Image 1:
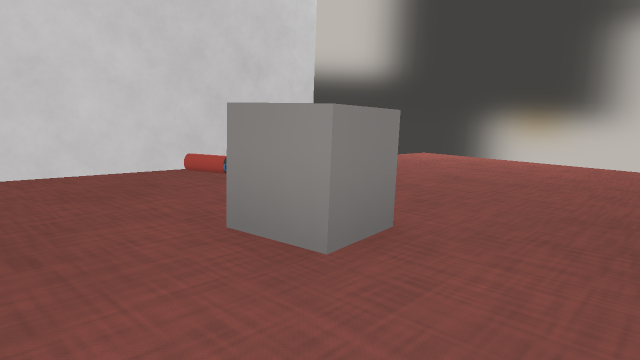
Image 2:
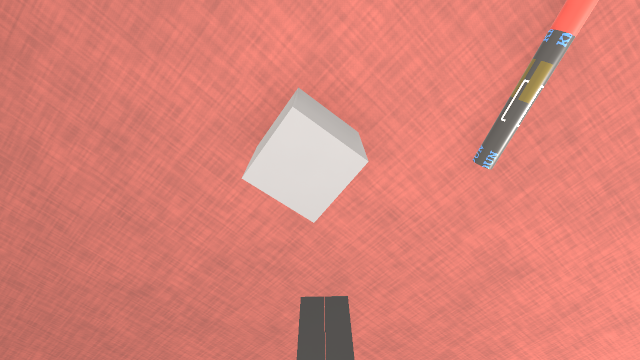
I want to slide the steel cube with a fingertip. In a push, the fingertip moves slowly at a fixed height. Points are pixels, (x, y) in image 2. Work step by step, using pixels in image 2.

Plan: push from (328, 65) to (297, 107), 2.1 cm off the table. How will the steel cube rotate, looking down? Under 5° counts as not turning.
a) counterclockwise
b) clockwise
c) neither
Center of mass: (305, 152)
Looking along the push, its line passes 2.3 cm right of the center of mass.
Pushing on the right turns it counterclockwise.
Answer: a
